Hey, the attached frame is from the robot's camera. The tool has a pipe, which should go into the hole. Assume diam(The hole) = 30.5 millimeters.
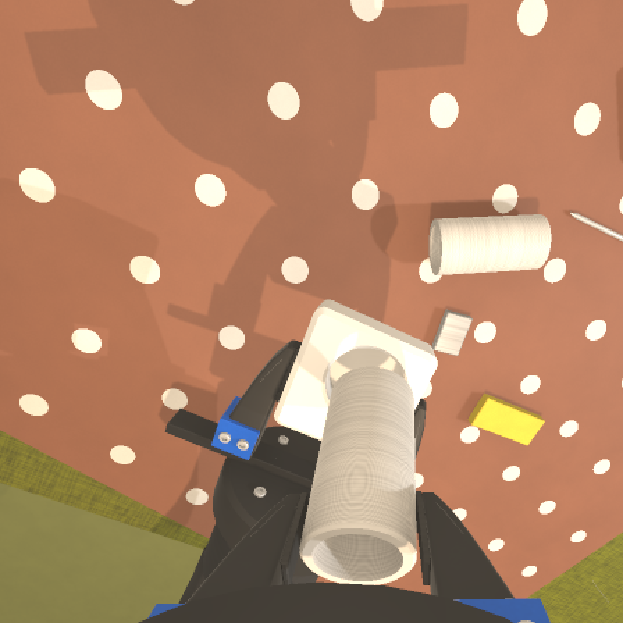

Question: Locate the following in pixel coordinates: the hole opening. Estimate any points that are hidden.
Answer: (365, 387)

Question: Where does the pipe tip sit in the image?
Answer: (372, 400)

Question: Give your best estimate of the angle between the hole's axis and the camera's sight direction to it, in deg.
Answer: 20°

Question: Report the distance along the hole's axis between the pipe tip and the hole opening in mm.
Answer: 13.7 mm

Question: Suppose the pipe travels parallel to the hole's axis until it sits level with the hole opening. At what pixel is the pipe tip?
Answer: (373, 386)

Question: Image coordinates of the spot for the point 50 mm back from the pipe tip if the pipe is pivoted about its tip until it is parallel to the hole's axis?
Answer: (367, 475)

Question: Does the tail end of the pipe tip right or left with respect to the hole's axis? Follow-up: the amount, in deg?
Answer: 0°

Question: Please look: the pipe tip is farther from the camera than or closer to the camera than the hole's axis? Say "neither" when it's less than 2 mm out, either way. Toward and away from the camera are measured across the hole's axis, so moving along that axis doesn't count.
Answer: neither

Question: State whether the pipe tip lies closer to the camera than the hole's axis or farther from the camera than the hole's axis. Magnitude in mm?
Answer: Closer, 0.8 mm

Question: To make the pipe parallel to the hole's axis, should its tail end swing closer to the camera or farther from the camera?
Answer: Closer

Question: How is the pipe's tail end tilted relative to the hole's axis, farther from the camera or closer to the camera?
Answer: Farther

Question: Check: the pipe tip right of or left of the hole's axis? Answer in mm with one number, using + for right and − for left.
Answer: +3.1

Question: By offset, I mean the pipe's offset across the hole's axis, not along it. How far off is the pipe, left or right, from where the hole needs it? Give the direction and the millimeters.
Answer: 3.1 mm right
